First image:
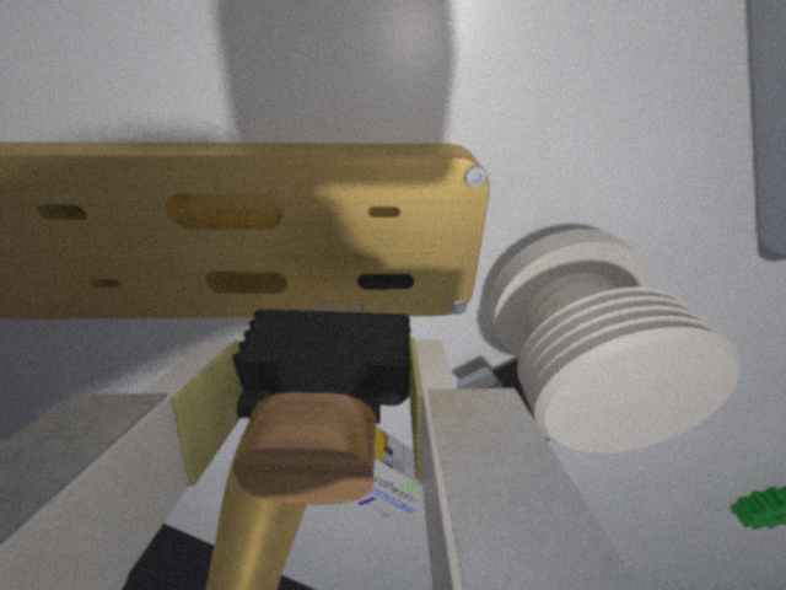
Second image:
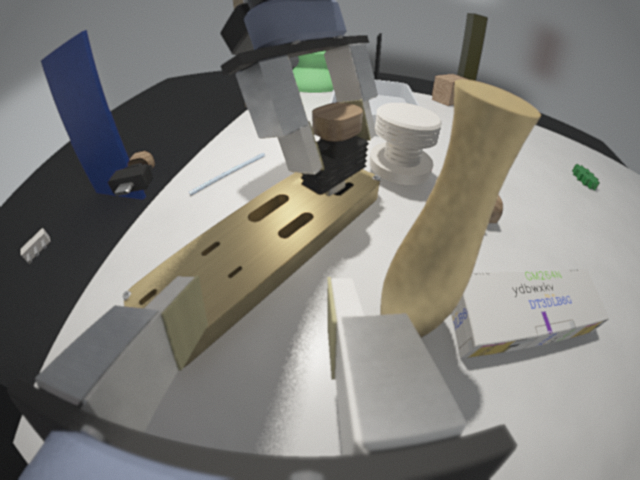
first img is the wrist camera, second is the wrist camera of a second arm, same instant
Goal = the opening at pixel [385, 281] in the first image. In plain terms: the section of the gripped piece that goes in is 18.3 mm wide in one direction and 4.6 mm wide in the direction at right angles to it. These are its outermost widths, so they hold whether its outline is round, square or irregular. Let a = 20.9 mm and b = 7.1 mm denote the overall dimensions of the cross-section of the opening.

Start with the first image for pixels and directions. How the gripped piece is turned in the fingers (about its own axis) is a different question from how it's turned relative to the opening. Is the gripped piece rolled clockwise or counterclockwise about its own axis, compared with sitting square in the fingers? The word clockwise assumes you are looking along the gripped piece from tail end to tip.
clockwise
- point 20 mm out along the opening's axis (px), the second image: (345, 166)
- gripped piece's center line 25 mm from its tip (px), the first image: (328, 362)
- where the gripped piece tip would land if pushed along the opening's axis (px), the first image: (342, 291)
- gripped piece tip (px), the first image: (339, 307)

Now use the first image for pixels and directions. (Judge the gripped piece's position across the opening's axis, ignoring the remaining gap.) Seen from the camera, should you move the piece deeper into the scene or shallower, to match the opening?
Shallower

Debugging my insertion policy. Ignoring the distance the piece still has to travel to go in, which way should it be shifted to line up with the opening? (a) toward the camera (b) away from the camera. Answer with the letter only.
a
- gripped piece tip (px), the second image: (334, 190)

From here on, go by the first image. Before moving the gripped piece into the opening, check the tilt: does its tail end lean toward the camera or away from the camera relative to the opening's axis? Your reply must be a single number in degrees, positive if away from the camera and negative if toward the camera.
0
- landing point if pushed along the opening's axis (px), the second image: (334, 201)
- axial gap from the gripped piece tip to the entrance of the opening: 10.0 mm
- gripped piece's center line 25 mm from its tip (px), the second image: (336, 158)
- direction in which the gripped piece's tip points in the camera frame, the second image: [0.01, 0.67, 0.74]
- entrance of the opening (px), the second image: (343, 188)

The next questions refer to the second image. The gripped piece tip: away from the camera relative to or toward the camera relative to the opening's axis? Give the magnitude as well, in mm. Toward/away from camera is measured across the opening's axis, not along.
15.1 mm toward

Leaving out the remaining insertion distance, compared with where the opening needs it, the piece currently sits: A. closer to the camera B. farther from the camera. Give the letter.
A
